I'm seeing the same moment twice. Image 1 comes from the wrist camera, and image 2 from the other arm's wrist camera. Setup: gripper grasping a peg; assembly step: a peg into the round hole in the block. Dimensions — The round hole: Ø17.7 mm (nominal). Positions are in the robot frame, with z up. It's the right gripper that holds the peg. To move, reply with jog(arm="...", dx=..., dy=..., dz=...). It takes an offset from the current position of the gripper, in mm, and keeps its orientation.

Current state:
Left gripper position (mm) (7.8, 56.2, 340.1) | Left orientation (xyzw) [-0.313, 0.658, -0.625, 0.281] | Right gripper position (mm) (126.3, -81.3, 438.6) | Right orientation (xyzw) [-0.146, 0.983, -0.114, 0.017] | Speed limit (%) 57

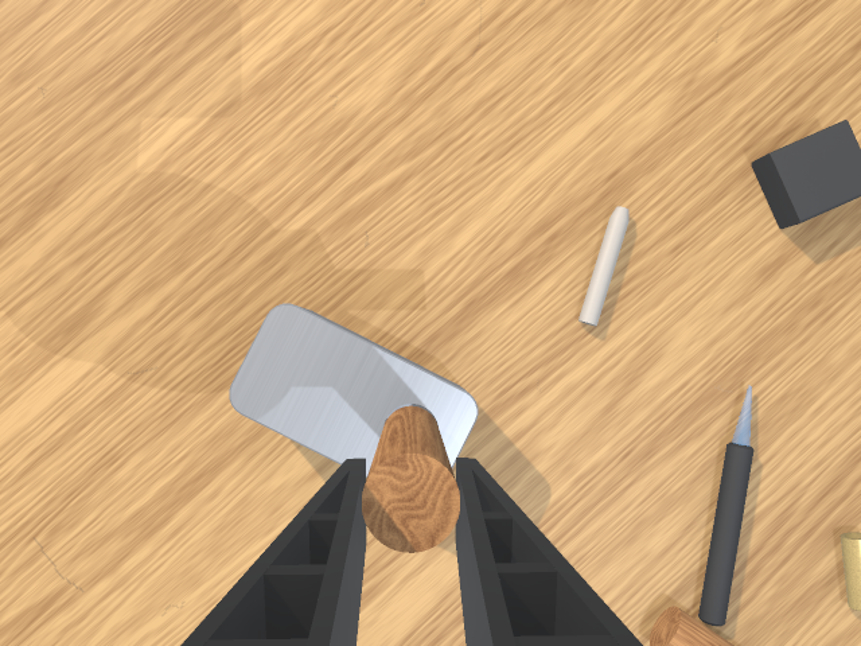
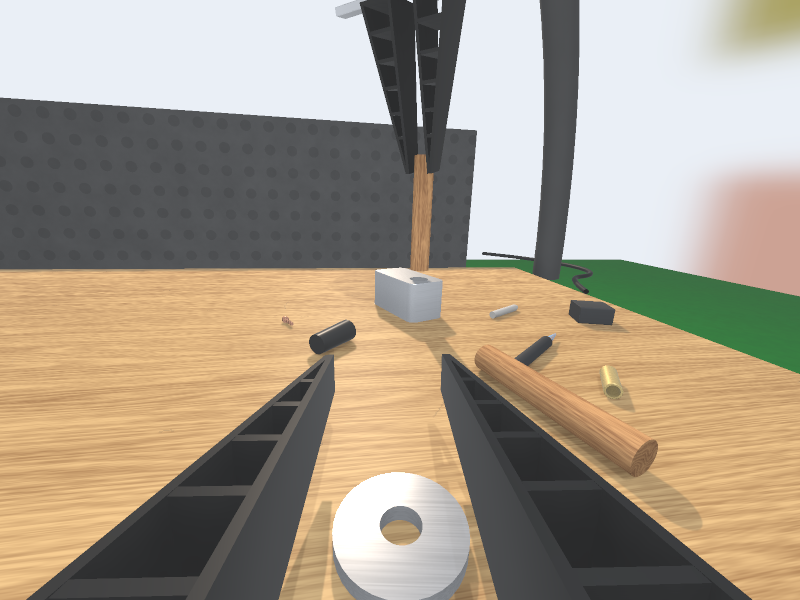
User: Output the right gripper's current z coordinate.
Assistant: 438.6 mm

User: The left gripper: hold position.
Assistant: jog(arm="left", dx=0.0, dy=0.0, dz=0.0)
